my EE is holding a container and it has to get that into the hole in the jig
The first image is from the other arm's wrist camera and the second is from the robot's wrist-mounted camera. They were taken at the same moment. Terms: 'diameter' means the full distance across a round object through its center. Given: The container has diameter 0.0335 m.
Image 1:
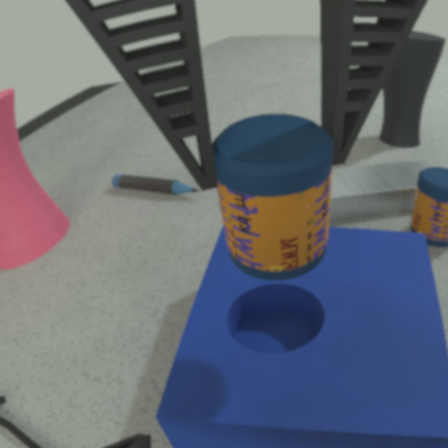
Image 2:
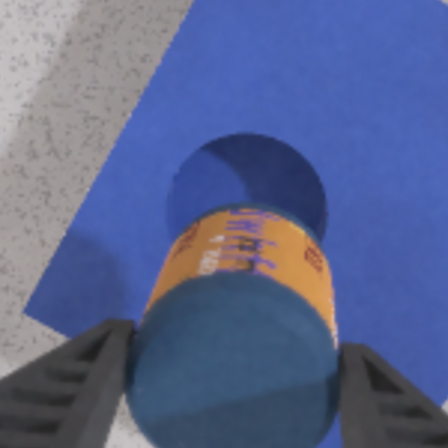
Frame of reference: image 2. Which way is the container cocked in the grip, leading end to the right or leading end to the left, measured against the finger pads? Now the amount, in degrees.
right, 2°
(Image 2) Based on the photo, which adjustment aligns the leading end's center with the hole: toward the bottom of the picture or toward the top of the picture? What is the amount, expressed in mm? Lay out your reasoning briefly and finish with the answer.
Leading end at [248, 276], hole at [246, 214]
Gap along the axis ≈ 37.1 mm
Pushed straight in, it lands at [251, 234]
Its miss has a component of 20.3 px toward the bottom of the picture
Scale that way ≈ 3.91 px/mm
Offset = 20.3 / 3.91 = 5.2 mm
Final answer: up, 5.2 mm
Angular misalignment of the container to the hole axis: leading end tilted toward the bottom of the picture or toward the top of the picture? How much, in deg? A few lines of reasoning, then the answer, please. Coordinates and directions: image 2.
Leading end at [248, 276]
30 mm back along its center line: [236, 350]
If it were straight, that would be at [244, 327]
The difference has a component of 23.5 px toward the bottom of the picture
At about 5.67 px/mm, that's 23.5 / 5.67 = 4.1 mm
Its tail end leans asin(4.1 / 30) = 8° that way, so its leading end points toward the top of the picture
Final answer: up, 8°
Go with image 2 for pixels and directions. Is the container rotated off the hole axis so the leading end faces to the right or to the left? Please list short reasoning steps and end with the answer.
Leading end at [248, 276]
30 mm back along its center line: [236, 350]
If it were straight, that would be at [244, 327]
The difference has a component of 7.3 px to the left
At about 5.99 px/mm, that's 7.3 / 5.99 = 1.2 mm
Its tail end leans asin(1.2 / 30) = 2° that way, so its leading end points to the right
Final answer: right
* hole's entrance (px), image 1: [275, 315]
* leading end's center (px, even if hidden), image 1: [277, 248]
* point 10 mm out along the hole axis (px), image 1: [273, 297]
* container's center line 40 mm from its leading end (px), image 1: [272, 148]
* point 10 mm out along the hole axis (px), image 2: [245, 222]
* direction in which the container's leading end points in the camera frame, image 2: [0.07, -0.33, 0.94]
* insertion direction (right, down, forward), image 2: [0.03, -0.20, 0.98]
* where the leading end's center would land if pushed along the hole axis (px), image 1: [283, 322]
